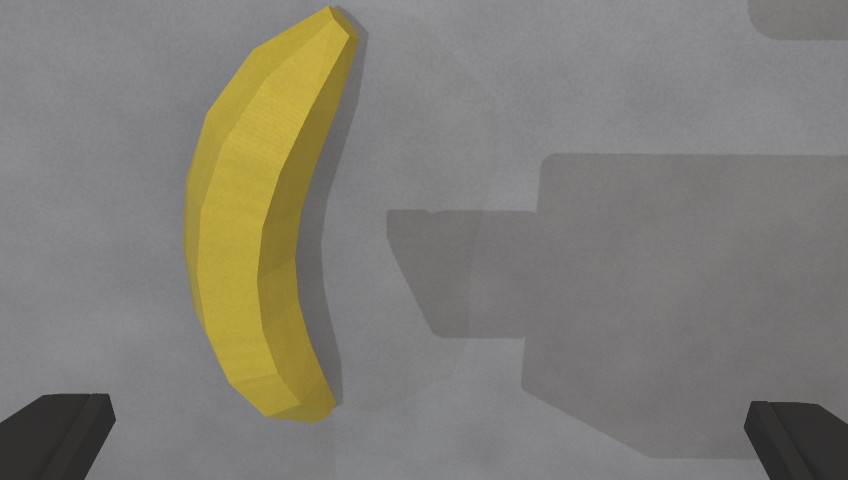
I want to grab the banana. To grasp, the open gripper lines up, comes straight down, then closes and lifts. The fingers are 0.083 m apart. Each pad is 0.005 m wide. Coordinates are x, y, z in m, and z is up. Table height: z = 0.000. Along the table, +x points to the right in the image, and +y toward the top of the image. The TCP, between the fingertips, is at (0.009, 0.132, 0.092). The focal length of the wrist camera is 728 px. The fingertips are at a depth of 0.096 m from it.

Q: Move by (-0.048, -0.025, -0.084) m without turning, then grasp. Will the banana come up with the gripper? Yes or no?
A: Yes

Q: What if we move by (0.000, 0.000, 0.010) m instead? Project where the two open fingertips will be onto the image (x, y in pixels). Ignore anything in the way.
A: (80, 466) and (778, 475)

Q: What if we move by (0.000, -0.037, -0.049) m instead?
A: (237, 376) and (623, 381)

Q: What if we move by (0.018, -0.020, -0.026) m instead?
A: (297, 387) and (770, 393)
